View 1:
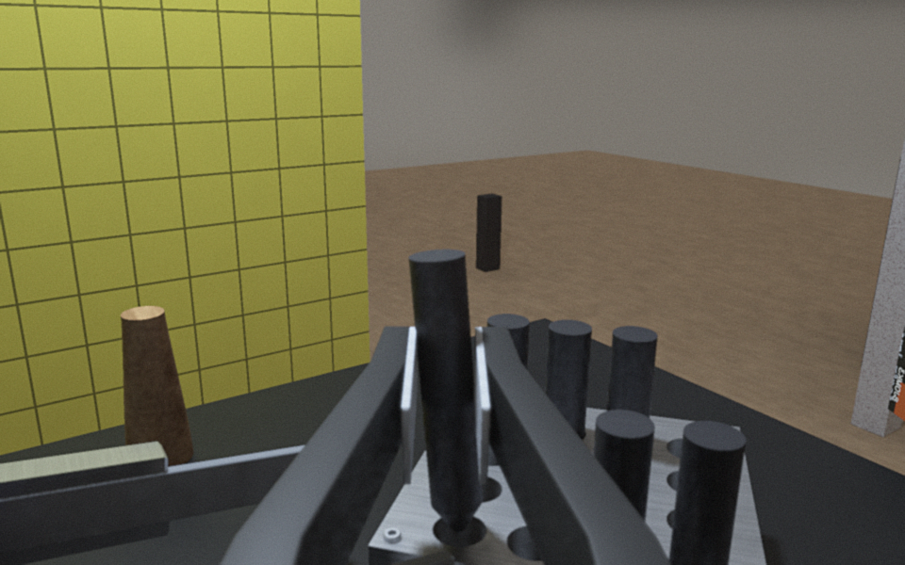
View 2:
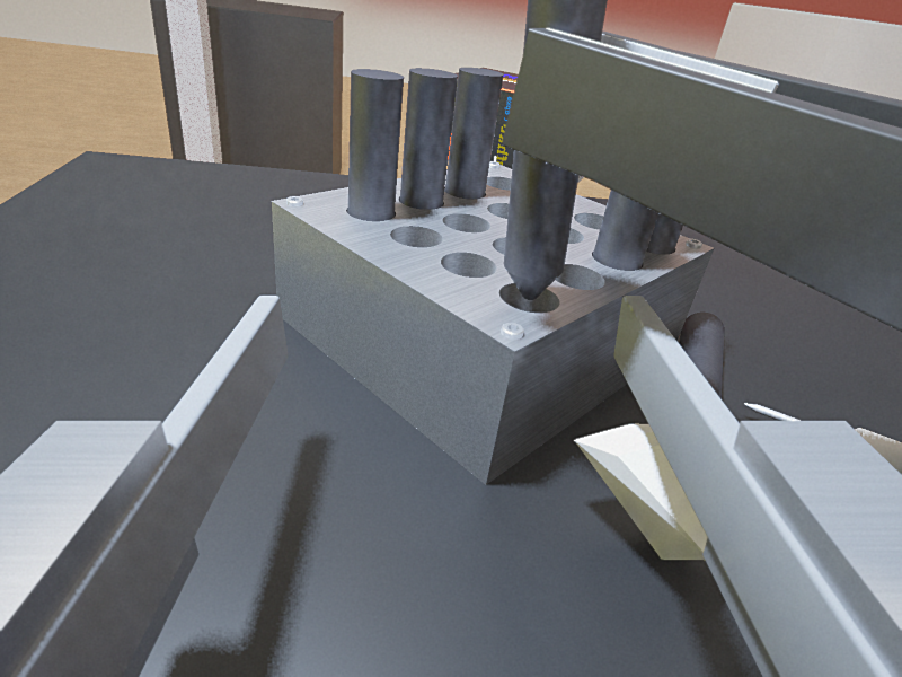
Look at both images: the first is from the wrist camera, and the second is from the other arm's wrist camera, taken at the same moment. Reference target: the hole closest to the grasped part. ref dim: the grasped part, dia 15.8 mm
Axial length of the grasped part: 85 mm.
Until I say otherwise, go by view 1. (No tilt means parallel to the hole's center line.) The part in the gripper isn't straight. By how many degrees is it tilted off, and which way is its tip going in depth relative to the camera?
3°, tip toward the camera
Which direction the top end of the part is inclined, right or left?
It is inclined to the left.
